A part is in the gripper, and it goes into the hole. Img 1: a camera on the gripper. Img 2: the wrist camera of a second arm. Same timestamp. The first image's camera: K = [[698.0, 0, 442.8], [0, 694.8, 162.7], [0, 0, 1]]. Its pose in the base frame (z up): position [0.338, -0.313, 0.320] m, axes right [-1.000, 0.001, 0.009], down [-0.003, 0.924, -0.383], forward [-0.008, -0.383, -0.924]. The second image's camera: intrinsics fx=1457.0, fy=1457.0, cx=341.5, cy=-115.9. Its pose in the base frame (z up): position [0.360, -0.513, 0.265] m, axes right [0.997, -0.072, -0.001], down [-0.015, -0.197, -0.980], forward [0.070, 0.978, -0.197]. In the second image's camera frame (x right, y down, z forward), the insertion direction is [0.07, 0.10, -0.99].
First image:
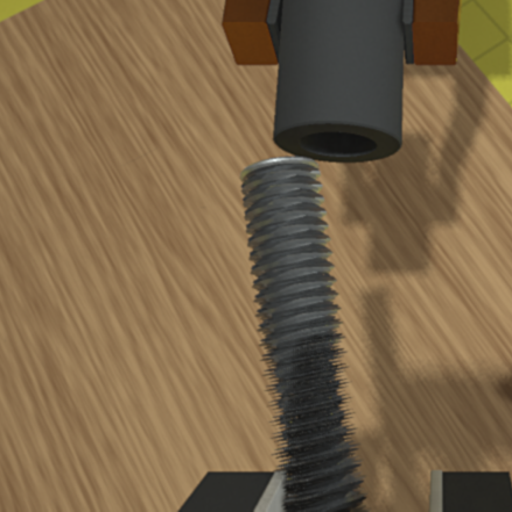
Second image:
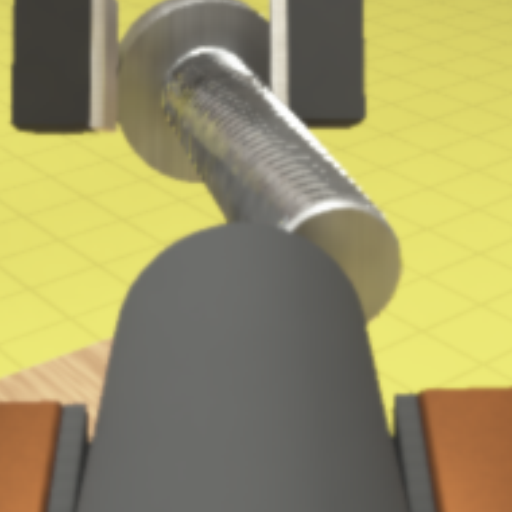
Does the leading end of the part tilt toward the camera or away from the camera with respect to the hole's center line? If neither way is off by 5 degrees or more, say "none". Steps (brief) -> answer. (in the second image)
Leading end at (337, 270)
50 mm back along its center line: (246, 145)
If it were straight, that would be at (313, 143)
The difference has a component of 6.4 px toward the camera
At about 6.81 px/mm, that's 6.4 / 6.81 = 0.9 mm
Its rear end leans asin(0.9 / 50) = 1° that way, so its leading end points away from the camera
Answer: none
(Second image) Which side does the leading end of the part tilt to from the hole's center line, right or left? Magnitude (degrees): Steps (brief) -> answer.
Leading end at (337, 270)
50 mm back along its center line: (246, 145)
If it were straight, that would be at (313, 143)
The difference has a component of 66.7 px left
At about 6.99 px/mm, that's 66.7 / 6.99 = 9.5 mm
Its rear end leans asin(9.5 / 50) = 11° that way, so its leading end points right
Answer: right, 11 degrees
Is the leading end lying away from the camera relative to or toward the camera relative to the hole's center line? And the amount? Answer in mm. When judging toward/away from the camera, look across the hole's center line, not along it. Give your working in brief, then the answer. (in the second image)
The second image: leading end at (337, 270), hole at (241, 344)
The first image: leading end at (279, 169), hole at (338, 144)
Let g be the gap along the axis, d the offset away from the second image's camera, and s the offset to the right in the second image
s ≈ 10.9 mm
In the second image it looks 7.4 mm out along the axis: 0.4 g - 0.91 d + 0.08 s = 7.4
In the first image it looks 5.4 mm out along the axis: 0.95 g + 0.31 d + 0.02 s = 5.4
Solving: g = 6.8 mm, d = -4.2 mm
Answer: toward, 4.2 mm
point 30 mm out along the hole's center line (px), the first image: (331, 289)
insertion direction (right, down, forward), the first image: [0.00, -0.96, 0.29]
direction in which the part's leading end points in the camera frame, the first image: [-0.19, -0.94, 0.29]
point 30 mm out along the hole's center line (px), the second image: (240, 244)
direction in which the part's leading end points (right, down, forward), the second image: [0.26, 0.10, -0.96]
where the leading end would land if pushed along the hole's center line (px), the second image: (341, 294)
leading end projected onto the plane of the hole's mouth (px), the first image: (282, 136)
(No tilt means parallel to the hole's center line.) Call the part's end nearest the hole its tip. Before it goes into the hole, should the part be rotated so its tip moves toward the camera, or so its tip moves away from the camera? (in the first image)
It should be rotated so its tip moves toward the camera.
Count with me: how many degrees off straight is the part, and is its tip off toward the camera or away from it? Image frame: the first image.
2 degrees, away from the camera.
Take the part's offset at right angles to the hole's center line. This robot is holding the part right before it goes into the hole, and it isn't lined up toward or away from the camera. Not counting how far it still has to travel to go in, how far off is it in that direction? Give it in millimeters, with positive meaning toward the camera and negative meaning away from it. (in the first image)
+2.9 mm
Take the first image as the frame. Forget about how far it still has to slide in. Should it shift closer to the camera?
No
